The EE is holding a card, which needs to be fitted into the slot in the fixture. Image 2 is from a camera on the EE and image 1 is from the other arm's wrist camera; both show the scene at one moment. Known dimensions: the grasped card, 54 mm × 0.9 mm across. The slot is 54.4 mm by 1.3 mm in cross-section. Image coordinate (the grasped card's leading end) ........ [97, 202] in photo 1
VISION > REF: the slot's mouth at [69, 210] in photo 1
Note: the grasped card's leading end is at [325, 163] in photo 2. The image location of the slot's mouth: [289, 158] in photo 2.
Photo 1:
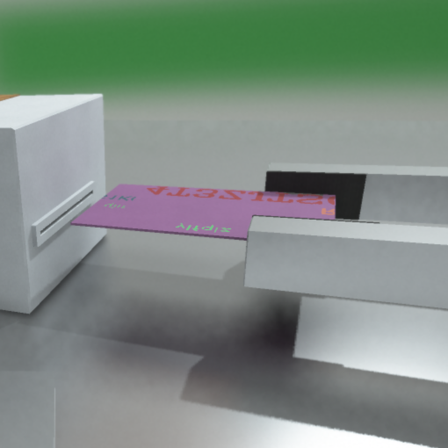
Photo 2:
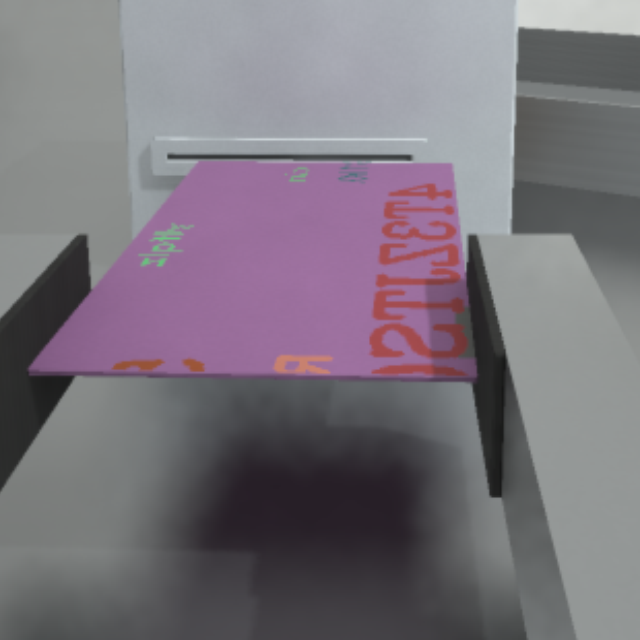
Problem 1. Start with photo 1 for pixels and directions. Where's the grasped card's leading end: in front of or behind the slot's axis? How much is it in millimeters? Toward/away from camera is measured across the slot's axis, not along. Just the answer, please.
7.7 mm behind
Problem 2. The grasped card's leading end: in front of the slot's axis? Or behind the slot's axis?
Behind
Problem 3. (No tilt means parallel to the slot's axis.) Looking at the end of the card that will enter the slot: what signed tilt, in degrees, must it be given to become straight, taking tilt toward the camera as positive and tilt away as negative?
2°
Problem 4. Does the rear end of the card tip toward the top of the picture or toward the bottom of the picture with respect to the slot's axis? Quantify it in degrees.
1° down
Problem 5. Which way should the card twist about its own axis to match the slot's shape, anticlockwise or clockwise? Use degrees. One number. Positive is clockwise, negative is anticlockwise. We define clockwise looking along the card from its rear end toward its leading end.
0
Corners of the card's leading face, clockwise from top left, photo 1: [71, 221], [118, 184], [118, 186], [71, 223]
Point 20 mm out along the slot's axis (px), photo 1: [117, 213]
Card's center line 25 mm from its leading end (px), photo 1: [158, 206]
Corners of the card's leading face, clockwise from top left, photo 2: [205, 160], [445, 162], [445, 167], [205, 164]
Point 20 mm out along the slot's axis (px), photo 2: [278, 186]
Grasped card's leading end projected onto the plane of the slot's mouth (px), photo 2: [327, 152]
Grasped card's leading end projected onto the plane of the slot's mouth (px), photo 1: [77, 201]
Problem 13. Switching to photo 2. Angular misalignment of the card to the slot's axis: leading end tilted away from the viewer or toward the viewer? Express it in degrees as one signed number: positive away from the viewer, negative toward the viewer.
-1
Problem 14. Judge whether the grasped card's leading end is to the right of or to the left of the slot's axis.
Right
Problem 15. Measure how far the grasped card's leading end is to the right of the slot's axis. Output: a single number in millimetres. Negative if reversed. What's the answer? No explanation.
7.7
